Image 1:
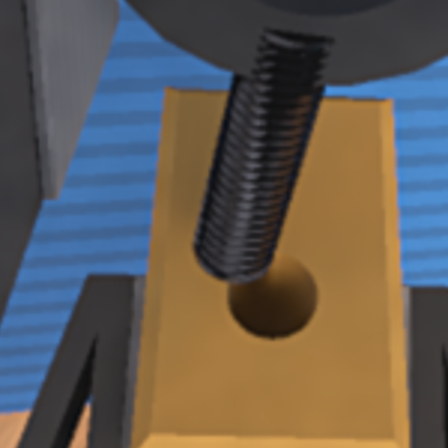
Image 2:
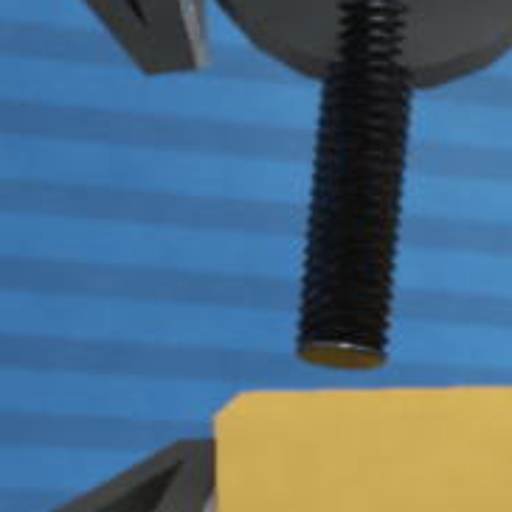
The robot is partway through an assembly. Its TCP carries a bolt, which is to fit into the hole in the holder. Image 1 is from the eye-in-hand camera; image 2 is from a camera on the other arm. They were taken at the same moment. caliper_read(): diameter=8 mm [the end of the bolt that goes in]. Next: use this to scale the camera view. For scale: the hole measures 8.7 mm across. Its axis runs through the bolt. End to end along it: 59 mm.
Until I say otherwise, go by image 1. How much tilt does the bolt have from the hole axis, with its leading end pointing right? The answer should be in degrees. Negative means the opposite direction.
-5
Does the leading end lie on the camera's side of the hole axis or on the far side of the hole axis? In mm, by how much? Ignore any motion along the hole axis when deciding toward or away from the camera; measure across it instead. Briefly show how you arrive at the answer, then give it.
Image 1: leading end at [233, 250], hole at [272, 295]
Image 2: leading end at [340, 359], hole at [389, 394]
Let g be the gap along the axis, d the offset away from image 1's camera, and s the offset to the right in image 1
s ≈ -4.3 mm
In image 1 it looks 3.3 mm out along the axis: 0.44 g + 0.9 d + 0.03 s = 3.3
In image 2 it looks 2.9 mm out along the axis: 1.0 g - 0.03 d = 2.9
Solving: g = 3.0 mm, d = 2.4 mm
So: Far side, 2.4 mm
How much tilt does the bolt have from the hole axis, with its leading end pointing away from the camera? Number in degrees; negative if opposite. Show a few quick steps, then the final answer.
If it were straight, the bolt would be seen about 28° from end-on
It's seen about 39° from end-on
Its rear end leans 39 - 28 = 11° away from the camera, so its leading end points towards the camera
So: -11
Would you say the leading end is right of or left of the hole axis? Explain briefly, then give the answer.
Leading end at [233, 250], hole at [272, 295]
Gap along the axis ≈ 3.0 mm
Pushed straight in, it lands at [231, 265]
Its miss has a component of 45.0 px left
Scale that way ≈ 10.55 px/mm
Offset = 45.0 / 10.55 = 4.3 mm
So: Left
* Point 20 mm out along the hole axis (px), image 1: [291, 185]
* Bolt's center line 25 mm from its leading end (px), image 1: [284, 60]
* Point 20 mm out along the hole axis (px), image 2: [384, 144]
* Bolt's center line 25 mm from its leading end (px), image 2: [368, 76]
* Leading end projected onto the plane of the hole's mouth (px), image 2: [341, 396]
